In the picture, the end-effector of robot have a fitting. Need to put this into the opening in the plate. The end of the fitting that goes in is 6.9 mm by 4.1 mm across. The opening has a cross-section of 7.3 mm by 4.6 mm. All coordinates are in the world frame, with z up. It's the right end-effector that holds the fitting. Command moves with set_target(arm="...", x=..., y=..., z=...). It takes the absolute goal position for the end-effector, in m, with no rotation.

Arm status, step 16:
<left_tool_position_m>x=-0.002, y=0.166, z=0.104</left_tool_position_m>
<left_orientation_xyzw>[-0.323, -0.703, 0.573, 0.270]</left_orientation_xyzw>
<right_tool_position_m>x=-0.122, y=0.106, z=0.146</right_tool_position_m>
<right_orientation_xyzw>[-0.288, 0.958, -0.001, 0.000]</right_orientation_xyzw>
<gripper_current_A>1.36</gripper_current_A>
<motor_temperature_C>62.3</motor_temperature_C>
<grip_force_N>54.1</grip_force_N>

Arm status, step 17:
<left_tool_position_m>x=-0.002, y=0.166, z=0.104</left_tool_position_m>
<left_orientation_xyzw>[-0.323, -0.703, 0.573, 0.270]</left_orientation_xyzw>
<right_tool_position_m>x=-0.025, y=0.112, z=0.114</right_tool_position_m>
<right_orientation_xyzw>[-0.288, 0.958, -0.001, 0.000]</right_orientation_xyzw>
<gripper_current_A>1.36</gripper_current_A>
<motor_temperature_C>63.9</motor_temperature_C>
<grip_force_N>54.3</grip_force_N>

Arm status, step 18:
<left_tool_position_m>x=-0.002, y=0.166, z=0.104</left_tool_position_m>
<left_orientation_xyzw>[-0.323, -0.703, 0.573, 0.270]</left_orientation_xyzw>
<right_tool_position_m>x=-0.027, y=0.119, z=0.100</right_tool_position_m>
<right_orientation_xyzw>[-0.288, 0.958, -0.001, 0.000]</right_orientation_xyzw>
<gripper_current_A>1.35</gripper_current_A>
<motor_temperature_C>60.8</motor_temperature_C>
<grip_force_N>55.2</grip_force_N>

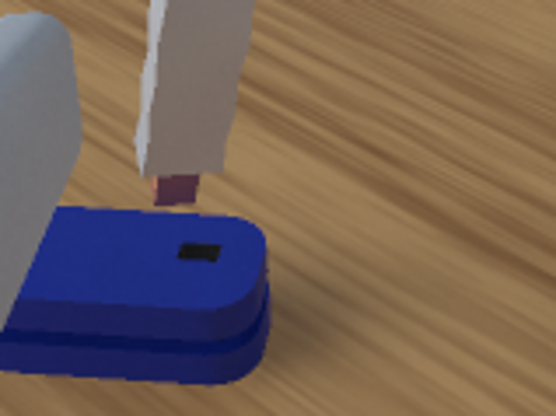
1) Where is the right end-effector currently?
x=-0.027, y=0.119, z=0.100
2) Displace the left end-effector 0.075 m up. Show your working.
Now at x=-0.002, y=0.166, z=0.104
Move by x=0.000, y=0.000, z=0.075
x: -0.002 + 0.000 = -0.002
y: 0.166 + 0.000 = 0.166
z: 0.104 + 0.075 = 0.179
So: set_target(arm="left", x=-0.002, y=0.166, z=0.179)
